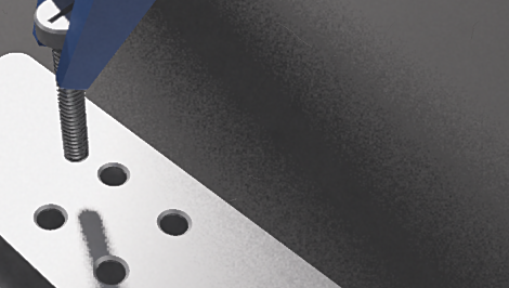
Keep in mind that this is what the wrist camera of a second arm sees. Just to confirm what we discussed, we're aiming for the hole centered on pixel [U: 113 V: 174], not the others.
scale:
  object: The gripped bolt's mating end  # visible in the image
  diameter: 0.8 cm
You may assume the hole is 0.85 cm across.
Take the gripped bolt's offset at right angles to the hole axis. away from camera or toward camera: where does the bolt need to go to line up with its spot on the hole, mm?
away from camera, 3.3 mm
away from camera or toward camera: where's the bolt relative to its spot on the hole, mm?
toward camera, 3.3 mm
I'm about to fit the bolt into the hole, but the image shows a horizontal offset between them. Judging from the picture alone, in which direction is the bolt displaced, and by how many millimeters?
Left, 11.4 mm.
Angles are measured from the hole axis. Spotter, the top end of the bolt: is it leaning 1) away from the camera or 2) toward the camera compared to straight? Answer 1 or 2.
2
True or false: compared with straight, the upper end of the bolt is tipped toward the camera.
True
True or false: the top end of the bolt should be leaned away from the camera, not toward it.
True
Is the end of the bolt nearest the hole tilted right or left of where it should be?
right
